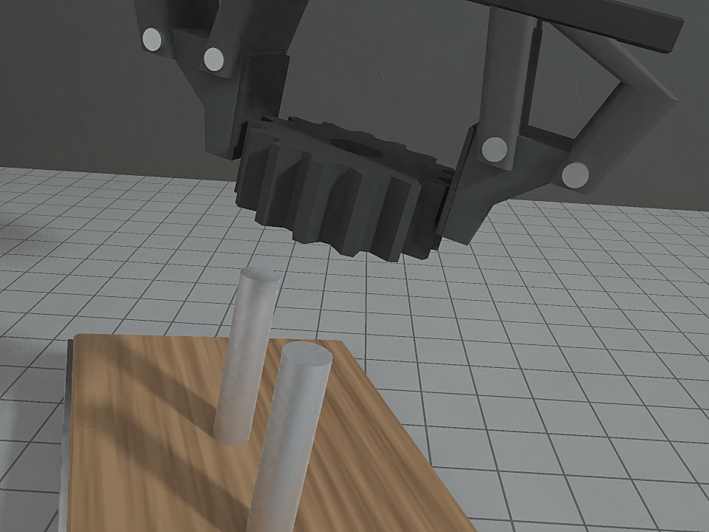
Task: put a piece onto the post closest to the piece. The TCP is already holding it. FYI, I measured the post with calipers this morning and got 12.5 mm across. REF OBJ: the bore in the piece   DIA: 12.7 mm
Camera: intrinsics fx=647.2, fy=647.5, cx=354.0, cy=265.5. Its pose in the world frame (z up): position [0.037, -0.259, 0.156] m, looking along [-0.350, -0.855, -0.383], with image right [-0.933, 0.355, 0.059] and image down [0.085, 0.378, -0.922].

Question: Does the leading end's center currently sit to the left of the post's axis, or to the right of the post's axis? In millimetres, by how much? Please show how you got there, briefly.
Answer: Leading end at (337, 216), post at (307, 353)
Gap along the axis ≈ 35.4 mm
Pushed straight on, it lands at (308, 353)
Its miss has a component of 0.3 px right
Scale that way ≈ 4.08 px/mm
Offset = 0.3 / 4.08 = 0.1 mm
Answer: right, 0.1 mm
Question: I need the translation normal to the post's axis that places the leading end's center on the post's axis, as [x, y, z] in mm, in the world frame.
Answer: [0.1, -0.1, 0.0]
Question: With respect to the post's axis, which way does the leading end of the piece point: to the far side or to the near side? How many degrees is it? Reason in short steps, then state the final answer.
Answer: Leading end at (337, 216)
10 mm back along its center line: (349, 175)
If it were straight, that would be at (347, 174)
The difference has a component of 0.3 px to the near side
At about 0.86 px/mm, that's 0.3 / 0.86 = 0.3 mm
Its back end leans asin(0.3 / 10) = 2° that way, so its leading end points to the far side
Answer: far side, 2 degrees
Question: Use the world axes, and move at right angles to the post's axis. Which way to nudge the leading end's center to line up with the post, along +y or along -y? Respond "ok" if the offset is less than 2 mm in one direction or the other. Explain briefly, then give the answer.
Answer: Move right ≈ -0.1 mm, along [-0.91, 0.39, -0.15]
Move to the far side ≈ 0.0 mm, along [-0.39, -0.92, -0.07]
y: -0.1 × 0.39 + 0.0 × -0.92 = 0.0 mm
Answer: ok
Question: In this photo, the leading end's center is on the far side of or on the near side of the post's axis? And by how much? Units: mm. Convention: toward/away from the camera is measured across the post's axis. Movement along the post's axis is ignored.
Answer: 0.0 mm
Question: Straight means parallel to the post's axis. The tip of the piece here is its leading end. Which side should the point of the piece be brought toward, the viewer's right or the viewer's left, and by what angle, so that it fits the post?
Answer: The viewer's right, 3°
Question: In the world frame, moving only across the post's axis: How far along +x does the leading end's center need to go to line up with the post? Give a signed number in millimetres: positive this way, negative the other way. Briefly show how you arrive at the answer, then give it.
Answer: Move right ≈ -0.1 mm, along [-0.91, 0.39, -0.15]
Move to the far side ≈ 0.0 mm, along [-0.39, -0.92, -0.07]
x: -0.1 × -0.91 + 0.0 × -0.39 = 0.1 mm
Answer: 0.1
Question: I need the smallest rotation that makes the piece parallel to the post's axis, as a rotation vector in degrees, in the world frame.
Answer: [3, 1, 1]
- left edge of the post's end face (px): (282, 348)
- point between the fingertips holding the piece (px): (345, 187)
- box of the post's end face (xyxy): [282, 341, 332, 366]
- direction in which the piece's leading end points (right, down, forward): [-0.26, 0.90, 0.35]
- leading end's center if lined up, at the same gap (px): (337, 216)
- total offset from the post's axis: 0.1 mm
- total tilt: 3 degrees
